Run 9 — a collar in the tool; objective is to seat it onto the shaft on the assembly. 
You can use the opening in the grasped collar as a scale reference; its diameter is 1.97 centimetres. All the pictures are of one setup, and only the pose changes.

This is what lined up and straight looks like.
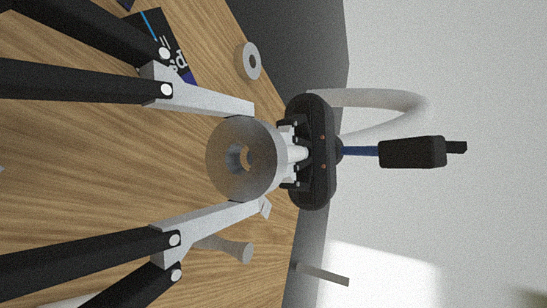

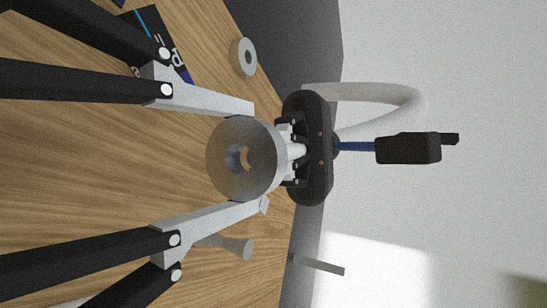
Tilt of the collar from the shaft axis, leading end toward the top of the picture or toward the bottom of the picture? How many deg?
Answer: Down, 2 degrees

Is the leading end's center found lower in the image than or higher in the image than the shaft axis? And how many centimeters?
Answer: Higher, 0.03 cm

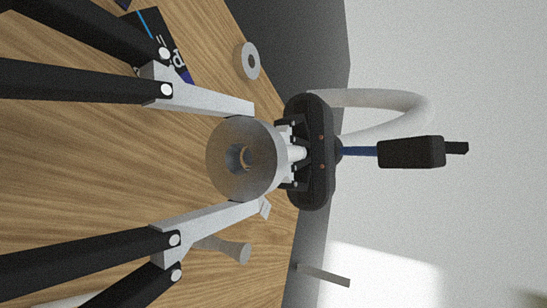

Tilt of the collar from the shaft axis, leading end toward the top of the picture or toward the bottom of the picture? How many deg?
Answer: 0 degrees

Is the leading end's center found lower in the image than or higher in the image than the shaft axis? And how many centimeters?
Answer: Lower, 0.05 cm

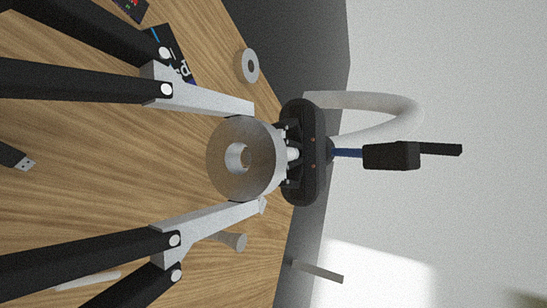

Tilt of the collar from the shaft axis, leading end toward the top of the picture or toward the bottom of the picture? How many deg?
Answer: Down, 3 degrees

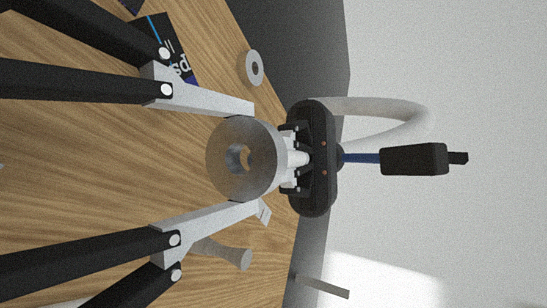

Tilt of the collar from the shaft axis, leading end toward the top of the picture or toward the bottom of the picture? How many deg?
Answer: Up, 2 degrees

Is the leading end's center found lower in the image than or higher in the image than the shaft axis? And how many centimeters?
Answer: Higher, 0.19 cm

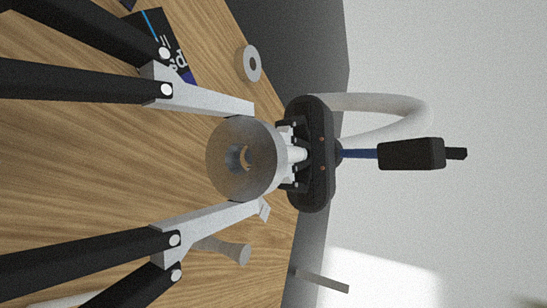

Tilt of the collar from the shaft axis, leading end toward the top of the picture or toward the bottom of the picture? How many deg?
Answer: 0 degrees

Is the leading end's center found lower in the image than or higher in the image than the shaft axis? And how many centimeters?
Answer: Lower, 0.14 cm

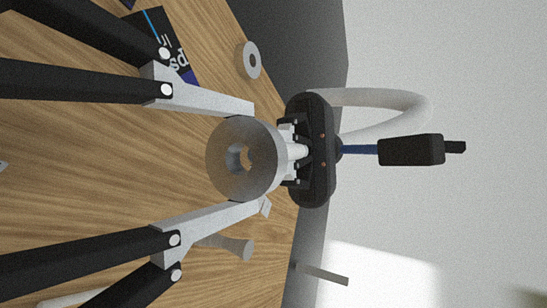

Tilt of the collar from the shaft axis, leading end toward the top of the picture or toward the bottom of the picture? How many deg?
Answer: 0 degrees

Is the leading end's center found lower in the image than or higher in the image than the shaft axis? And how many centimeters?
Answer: Lower, 0.21 cm

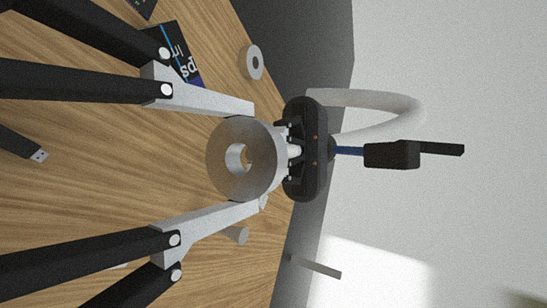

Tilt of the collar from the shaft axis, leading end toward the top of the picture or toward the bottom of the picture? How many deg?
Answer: 0 degrees

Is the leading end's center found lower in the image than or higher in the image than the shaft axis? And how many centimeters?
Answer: Lower, 0.27 cm
